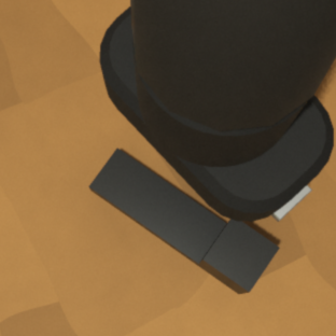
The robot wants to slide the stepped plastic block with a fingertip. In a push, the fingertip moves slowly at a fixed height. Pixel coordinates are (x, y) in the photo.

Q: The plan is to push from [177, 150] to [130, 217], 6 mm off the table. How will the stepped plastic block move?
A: It slides, and turns counterclockwise by about 30° (seen from above).
